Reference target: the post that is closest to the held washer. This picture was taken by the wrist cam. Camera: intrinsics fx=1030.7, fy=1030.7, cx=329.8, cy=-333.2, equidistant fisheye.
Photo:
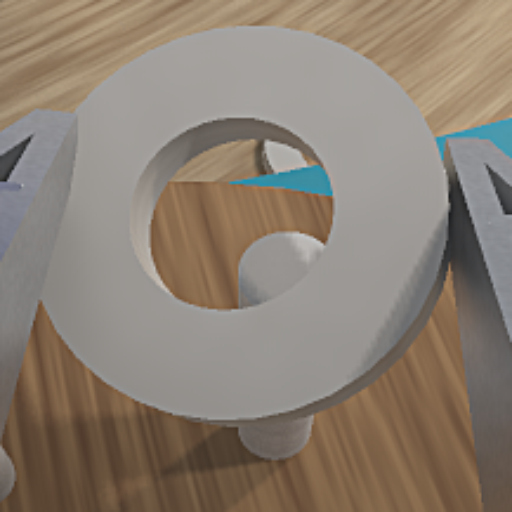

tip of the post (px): (288, 274)
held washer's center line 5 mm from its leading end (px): (231, 213)
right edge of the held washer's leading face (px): (453, 222)
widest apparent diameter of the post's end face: 102 px
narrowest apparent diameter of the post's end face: 86 px
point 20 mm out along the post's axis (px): (297, 182)
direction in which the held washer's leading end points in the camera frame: [0.18, 0.73, 0.65]
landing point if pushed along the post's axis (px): (244, 284)

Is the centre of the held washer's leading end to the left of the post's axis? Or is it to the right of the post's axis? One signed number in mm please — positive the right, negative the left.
-5

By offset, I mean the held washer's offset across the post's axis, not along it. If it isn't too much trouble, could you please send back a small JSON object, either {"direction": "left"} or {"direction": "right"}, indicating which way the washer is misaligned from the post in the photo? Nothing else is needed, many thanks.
{"direction": "left"}

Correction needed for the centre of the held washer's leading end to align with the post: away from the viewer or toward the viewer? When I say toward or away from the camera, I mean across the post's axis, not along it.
away

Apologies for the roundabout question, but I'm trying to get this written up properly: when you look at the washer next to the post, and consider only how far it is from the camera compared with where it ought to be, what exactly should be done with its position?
Move it farther from the camera

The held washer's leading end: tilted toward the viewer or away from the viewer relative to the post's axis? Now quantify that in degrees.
away, 12.2 degrees

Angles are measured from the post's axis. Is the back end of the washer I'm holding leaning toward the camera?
Yes.

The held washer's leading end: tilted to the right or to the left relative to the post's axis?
right

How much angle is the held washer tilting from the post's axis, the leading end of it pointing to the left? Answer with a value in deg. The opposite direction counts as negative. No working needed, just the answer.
-14.1
